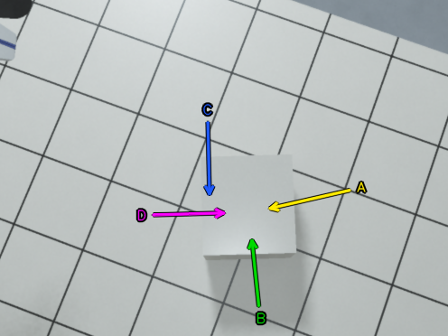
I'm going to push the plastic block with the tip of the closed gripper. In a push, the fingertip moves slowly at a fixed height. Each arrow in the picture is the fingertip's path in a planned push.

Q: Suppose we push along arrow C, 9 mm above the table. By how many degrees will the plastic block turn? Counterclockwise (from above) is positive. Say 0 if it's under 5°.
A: 24
